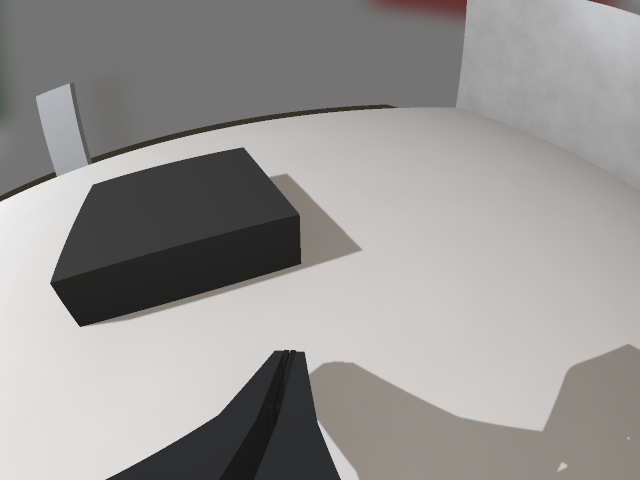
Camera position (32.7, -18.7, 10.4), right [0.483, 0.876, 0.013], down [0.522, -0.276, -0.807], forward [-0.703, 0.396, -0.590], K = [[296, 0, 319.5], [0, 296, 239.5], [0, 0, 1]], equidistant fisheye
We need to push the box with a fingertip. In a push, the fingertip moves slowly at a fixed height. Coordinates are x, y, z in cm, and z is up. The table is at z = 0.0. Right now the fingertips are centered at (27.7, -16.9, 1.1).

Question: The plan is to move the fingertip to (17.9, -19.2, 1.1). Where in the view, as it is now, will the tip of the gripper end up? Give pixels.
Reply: (184, 239)

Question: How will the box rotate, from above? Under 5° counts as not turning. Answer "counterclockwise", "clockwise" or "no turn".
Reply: no turn

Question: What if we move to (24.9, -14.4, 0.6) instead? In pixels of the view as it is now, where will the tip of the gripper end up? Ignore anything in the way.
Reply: (316, 300)

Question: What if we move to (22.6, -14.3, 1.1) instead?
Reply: (295, 262)

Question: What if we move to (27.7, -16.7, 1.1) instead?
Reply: (296, 363)

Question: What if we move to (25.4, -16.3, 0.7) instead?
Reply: (282, 321)

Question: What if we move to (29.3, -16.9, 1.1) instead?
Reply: (312, 403)

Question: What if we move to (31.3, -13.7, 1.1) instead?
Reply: (426, 402)
